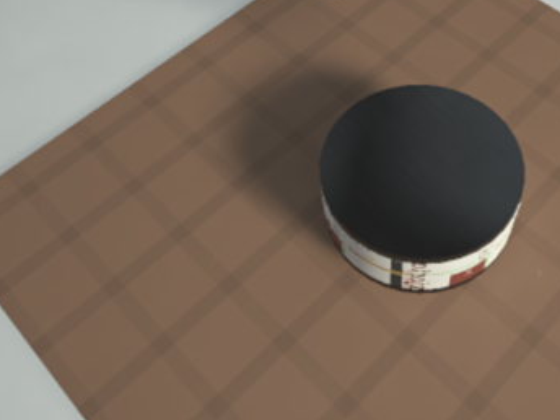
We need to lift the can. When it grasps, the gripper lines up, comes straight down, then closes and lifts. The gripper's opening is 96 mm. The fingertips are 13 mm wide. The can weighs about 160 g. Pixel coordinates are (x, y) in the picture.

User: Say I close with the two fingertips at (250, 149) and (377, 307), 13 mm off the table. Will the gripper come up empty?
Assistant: Yes
